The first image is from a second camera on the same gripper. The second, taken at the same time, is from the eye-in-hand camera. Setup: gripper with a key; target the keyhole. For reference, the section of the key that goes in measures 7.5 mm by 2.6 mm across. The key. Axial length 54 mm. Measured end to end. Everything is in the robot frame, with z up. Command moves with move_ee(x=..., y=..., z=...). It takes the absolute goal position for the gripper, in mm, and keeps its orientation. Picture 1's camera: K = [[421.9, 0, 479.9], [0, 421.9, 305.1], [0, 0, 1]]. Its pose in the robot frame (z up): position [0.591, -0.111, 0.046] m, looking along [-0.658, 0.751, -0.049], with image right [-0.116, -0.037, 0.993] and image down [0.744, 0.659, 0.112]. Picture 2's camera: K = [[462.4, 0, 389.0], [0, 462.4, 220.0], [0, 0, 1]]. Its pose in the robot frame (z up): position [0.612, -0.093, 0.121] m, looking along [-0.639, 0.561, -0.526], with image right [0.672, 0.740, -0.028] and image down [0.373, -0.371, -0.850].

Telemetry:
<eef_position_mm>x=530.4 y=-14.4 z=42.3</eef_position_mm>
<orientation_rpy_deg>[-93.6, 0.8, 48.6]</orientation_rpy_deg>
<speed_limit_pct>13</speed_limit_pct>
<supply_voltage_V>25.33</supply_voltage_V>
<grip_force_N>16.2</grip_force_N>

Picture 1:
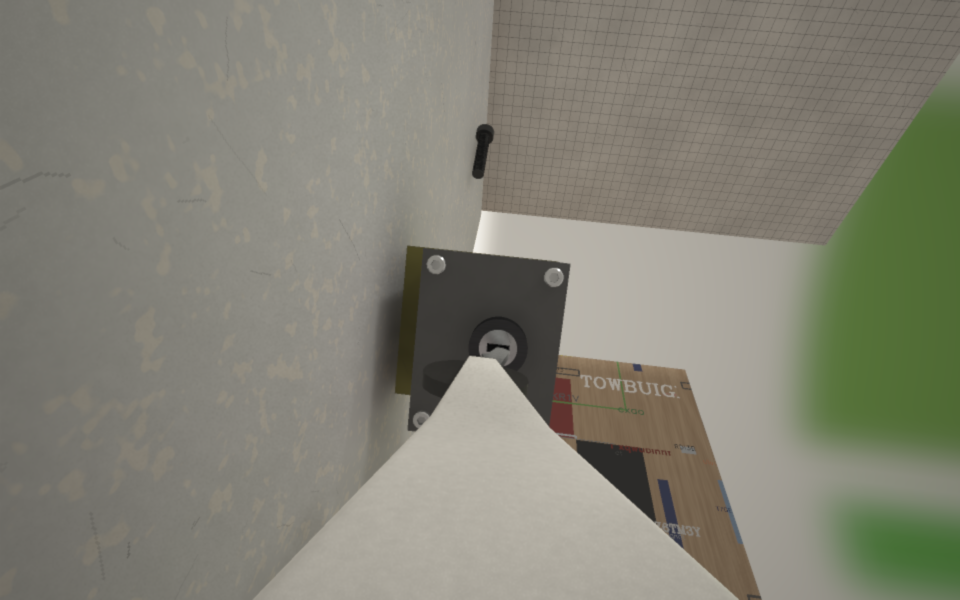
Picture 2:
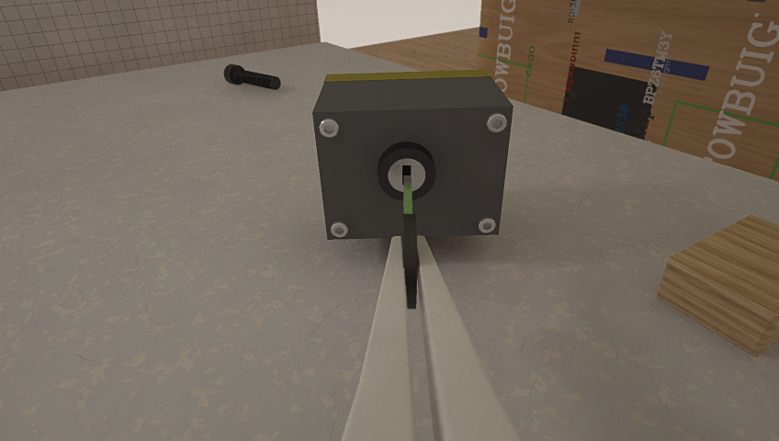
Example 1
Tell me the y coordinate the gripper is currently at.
-14.4 mm

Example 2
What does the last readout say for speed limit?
13%

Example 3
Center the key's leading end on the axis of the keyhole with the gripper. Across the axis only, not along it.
move_ee(x=530.4, y=-14.4, z=41.7)
